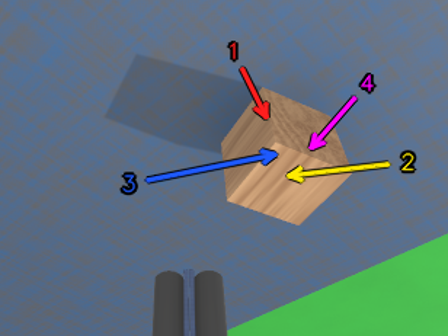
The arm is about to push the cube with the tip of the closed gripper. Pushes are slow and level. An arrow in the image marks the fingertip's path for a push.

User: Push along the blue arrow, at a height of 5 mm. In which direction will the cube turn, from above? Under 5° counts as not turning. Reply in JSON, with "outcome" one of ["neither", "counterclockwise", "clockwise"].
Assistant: {"outcome": "counterclockwise"}
